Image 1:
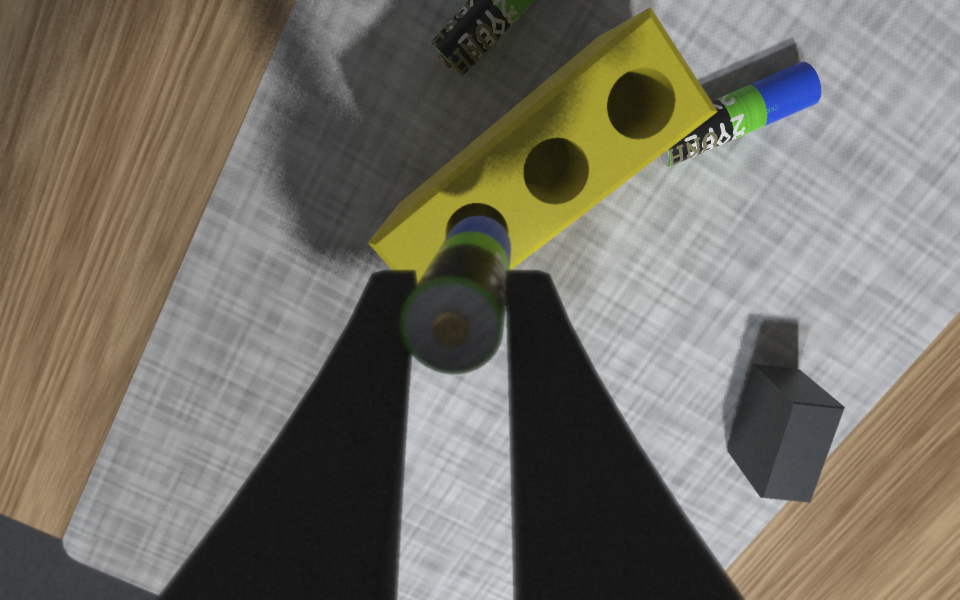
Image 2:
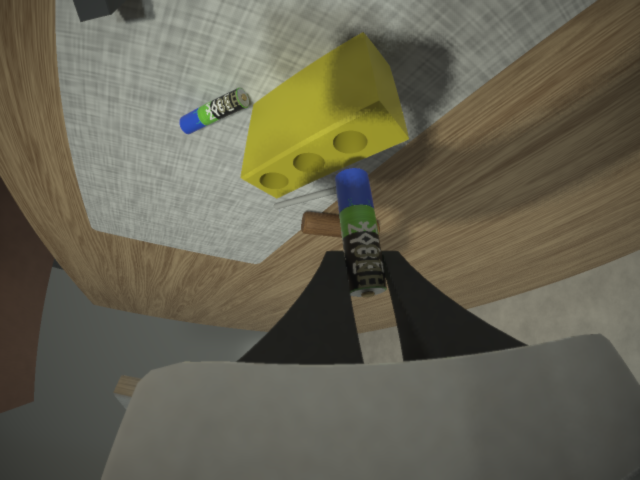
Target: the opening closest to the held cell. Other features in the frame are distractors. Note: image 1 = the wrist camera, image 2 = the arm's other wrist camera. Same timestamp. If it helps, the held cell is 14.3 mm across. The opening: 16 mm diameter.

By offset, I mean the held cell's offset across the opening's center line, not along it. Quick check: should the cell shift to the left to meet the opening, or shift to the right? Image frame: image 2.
It should shift to the right.
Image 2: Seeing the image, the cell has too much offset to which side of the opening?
The left
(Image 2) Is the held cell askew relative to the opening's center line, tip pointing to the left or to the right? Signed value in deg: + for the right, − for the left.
-4
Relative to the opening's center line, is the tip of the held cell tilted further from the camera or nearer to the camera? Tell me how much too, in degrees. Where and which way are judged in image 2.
1° nearer
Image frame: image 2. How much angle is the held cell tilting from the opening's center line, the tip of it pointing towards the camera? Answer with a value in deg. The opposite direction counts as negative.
1
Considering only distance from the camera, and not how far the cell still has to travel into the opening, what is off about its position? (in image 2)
It is too far from the camera
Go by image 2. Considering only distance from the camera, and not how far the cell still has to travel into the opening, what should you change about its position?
Move it closer to the camera
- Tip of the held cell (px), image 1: (478, 247)
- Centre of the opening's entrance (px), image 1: (476, 234)
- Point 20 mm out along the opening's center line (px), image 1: (476, 254)
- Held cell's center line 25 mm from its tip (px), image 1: (468, 278)
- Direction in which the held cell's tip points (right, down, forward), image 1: [0.07, -0.31, 0.95]
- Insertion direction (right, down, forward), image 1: [0.00, -0.32, 0.95]
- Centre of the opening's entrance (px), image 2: (350, 142)
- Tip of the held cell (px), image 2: (351, 177)
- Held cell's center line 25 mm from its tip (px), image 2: (359, 230)
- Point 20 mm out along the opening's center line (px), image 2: (353, 177)
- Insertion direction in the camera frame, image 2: [0.00, -0.92, 0.40]
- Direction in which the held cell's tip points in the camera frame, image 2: [-0.07, -0.92, 0.39]
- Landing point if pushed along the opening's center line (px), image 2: (348, 144)
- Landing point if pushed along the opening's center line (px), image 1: (478, 229)
